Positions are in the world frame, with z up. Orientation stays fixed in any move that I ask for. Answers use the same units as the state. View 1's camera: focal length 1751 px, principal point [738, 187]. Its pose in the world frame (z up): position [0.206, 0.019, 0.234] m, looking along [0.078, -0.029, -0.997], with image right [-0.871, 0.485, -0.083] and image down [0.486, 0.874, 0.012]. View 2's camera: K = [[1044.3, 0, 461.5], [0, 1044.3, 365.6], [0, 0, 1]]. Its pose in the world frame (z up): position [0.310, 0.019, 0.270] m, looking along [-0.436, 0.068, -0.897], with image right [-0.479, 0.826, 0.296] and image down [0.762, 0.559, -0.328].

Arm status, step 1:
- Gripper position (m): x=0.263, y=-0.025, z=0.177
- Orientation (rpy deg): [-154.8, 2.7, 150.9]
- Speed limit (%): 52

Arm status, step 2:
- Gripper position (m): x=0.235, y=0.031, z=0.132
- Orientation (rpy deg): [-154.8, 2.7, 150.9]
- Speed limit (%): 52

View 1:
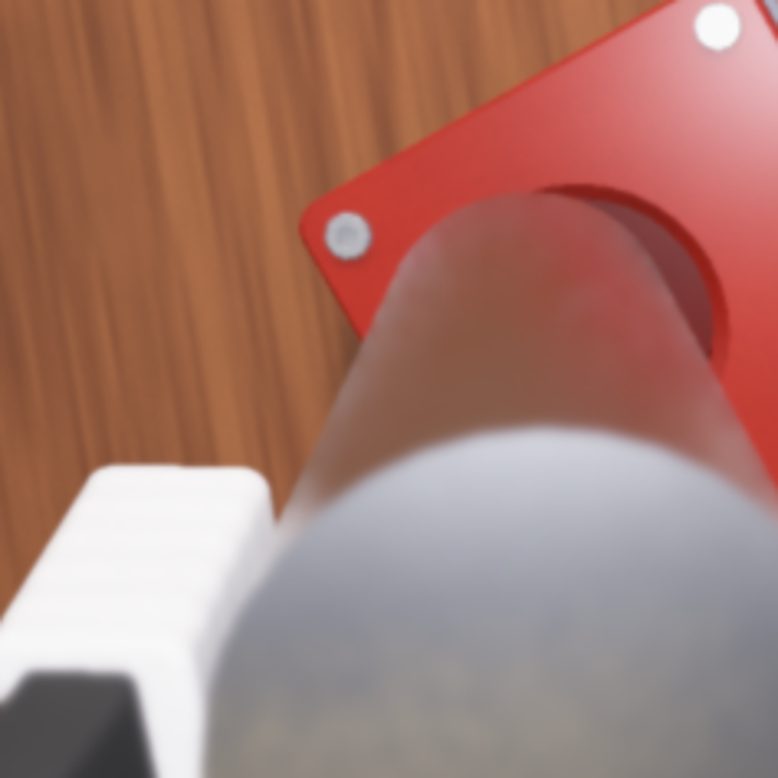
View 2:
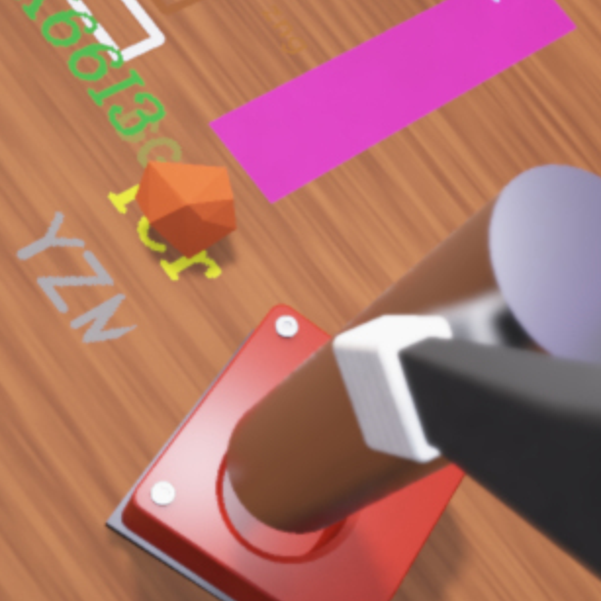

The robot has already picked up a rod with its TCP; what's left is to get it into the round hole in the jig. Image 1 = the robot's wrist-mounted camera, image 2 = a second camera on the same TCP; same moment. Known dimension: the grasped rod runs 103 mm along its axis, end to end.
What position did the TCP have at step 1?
x=0.263, y=-0.025, z=0.177
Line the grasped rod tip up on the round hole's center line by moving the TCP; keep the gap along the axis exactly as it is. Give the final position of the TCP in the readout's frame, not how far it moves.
x=0.234, y=0.035, z=0.132
